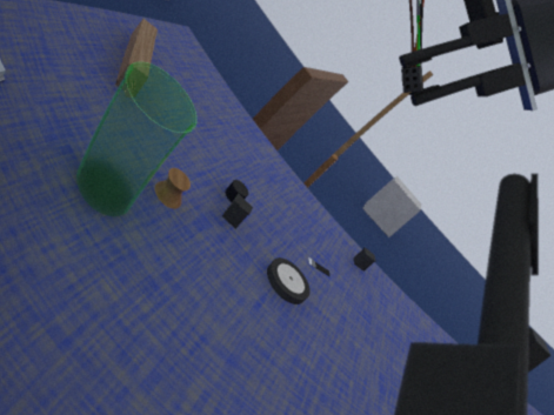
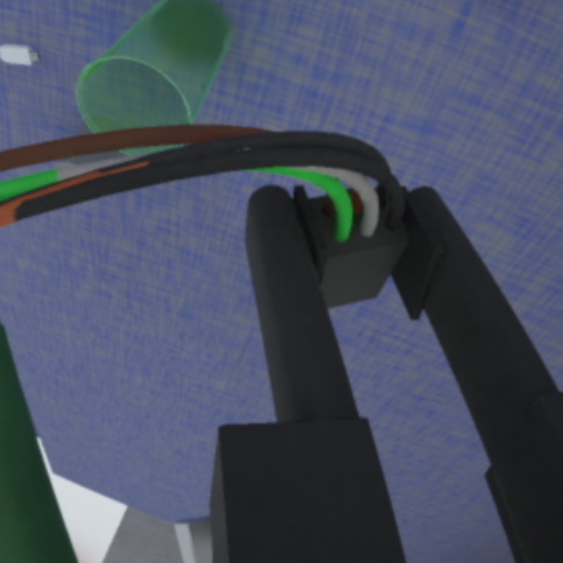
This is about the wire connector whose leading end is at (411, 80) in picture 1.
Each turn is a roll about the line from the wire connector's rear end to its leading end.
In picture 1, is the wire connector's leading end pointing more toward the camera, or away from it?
toward

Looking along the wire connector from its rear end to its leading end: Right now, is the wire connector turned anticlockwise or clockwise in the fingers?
anticlockwise
